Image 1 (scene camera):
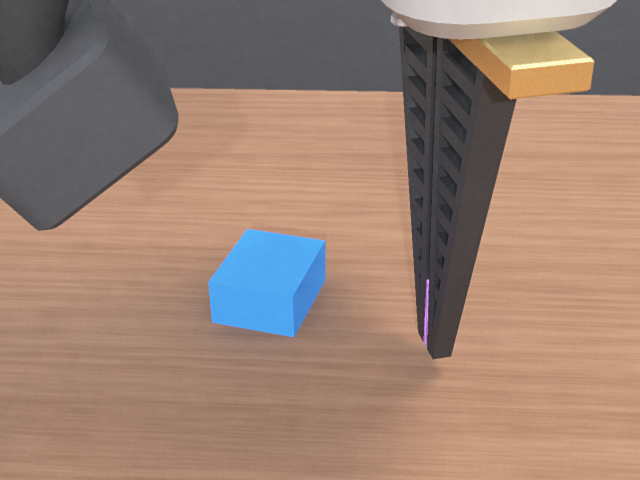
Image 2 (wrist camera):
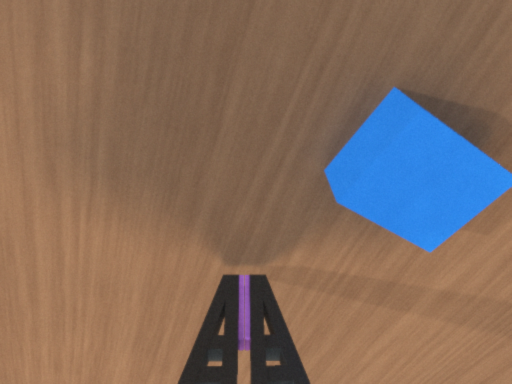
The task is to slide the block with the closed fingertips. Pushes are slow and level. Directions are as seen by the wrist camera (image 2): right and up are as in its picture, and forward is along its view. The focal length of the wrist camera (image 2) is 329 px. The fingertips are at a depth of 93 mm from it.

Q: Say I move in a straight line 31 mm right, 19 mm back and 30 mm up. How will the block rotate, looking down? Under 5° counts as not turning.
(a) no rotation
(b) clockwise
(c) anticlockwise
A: b

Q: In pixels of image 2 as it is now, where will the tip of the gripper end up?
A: (378, 168)
